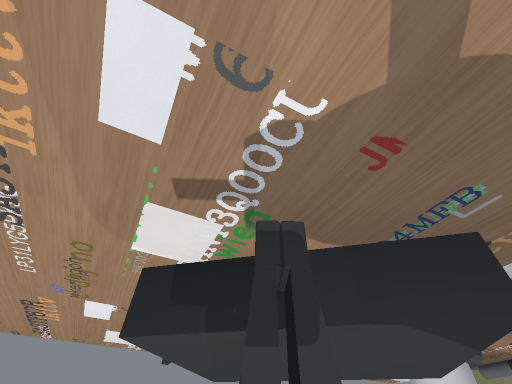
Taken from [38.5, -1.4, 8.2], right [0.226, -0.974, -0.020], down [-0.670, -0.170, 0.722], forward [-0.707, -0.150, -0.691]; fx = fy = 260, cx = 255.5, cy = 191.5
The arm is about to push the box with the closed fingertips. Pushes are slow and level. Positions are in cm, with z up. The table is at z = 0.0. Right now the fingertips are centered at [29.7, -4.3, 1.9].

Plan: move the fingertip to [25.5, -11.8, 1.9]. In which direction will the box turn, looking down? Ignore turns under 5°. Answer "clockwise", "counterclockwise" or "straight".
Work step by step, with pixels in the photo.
The push goes from [278, 234] to [381, 293].
In the photo, it goes mostly right.
The center of mass is at [307, 328].
The push's line passes above the center of mass.
Pushing right, above the center of mass, turns it clockwise.
Answer: clockwise
